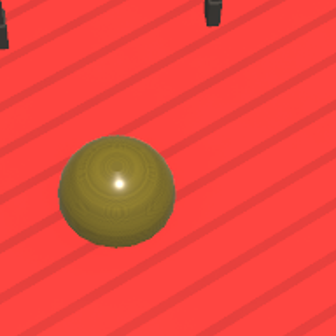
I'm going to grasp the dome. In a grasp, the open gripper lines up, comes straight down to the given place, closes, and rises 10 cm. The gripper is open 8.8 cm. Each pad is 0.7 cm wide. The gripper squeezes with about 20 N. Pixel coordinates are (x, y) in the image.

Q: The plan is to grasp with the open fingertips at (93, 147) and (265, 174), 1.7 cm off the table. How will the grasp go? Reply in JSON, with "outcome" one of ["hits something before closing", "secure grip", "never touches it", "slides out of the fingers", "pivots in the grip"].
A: {"outcome": "hits something before closing"}
